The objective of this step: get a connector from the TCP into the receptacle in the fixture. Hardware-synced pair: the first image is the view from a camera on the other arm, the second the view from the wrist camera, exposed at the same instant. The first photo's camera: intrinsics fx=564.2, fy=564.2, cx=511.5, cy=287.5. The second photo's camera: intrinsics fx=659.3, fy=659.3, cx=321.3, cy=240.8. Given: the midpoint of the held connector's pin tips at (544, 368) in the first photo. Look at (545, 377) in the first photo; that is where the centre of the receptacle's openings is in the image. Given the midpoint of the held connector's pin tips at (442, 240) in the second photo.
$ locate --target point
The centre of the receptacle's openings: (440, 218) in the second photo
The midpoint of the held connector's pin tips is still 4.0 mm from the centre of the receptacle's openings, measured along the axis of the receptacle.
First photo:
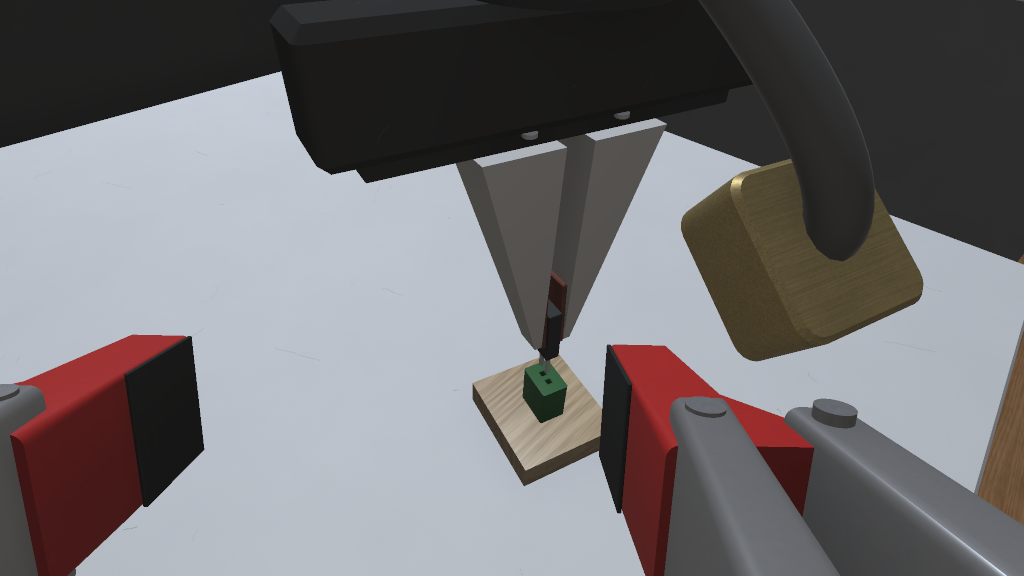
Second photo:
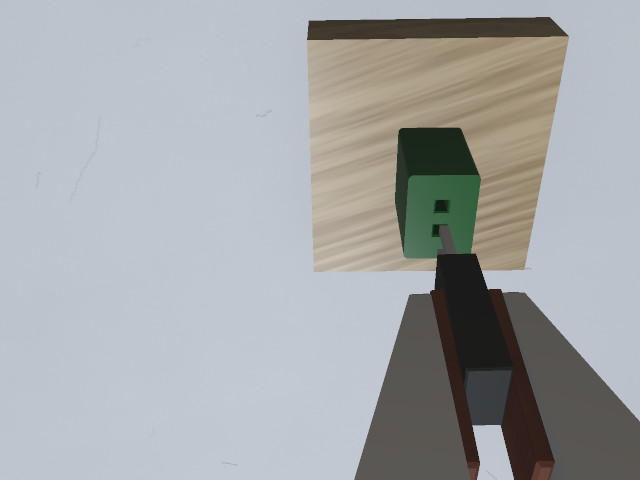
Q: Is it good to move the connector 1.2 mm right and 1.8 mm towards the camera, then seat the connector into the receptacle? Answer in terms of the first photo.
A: Yes. It's already straight, so go ahead.

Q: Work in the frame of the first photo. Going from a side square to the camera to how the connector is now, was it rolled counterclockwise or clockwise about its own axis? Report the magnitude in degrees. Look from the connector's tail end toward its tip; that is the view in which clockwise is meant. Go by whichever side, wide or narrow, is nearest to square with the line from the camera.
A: 35 deg counterclockwise
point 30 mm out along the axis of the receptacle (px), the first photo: (551, 330)
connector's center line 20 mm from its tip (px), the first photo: (546, 336)
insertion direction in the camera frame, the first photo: [-0.04, 0.75, 0.66]
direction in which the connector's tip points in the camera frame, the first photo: [-0.02, 0.76, 0.65]
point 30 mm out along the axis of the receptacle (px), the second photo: (470, 329)
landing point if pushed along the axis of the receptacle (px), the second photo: (439, 228)
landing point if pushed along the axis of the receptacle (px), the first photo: (543, 374)

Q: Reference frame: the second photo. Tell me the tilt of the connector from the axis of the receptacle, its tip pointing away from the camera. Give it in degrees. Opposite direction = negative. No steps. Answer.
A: -1

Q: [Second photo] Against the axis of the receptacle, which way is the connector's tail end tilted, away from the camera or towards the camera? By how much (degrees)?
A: 1 deg away

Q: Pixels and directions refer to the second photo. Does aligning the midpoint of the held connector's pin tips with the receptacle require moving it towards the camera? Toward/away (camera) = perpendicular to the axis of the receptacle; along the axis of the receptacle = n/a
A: yes
